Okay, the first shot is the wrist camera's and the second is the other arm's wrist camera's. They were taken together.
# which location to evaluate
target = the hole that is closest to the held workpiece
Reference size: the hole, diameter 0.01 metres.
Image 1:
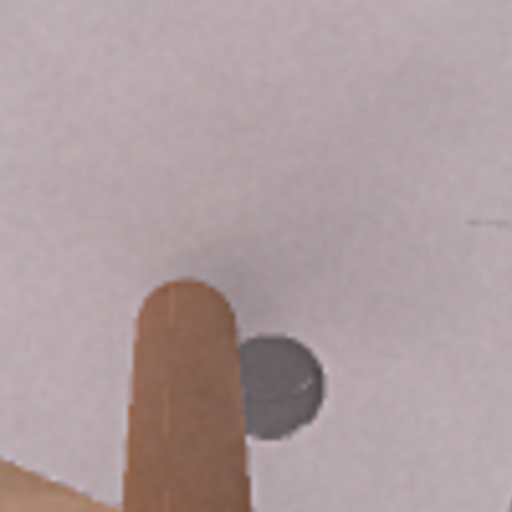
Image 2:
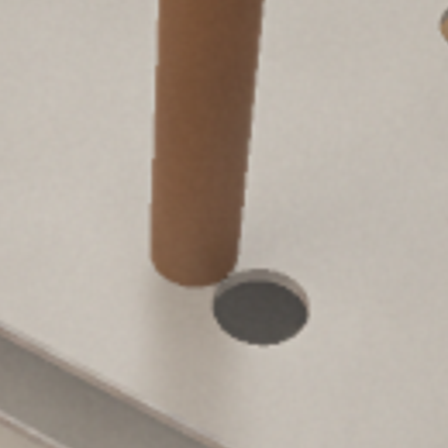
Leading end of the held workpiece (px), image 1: (186, 328)
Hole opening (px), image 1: (271, 387)
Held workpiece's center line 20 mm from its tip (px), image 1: (186, 388)
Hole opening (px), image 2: (261, 306)
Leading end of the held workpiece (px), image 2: (193, 251)
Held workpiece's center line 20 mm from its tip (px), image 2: (202, 126)
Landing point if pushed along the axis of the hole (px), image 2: (193, 254)
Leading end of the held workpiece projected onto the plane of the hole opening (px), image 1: (186, 327)
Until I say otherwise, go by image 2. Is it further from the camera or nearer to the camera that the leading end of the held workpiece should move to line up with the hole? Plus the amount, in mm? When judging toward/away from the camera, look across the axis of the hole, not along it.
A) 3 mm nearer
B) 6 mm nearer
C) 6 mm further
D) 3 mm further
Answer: B
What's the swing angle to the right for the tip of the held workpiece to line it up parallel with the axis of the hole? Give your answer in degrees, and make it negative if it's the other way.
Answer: 1
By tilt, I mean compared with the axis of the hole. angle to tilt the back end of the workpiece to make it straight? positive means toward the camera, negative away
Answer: -4°
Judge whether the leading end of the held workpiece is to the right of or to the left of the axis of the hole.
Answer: Left
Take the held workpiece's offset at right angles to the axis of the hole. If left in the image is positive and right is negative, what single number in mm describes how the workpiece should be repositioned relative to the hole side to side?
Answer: -7 mm
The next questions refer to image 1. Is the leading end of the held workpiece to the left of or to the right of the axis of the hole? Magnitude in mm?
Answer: Left, 8 mm
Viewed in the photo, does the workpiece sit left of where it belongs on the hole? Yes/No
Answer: Yes
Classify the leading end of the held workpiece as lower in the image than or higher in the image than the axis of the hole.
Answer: Higher
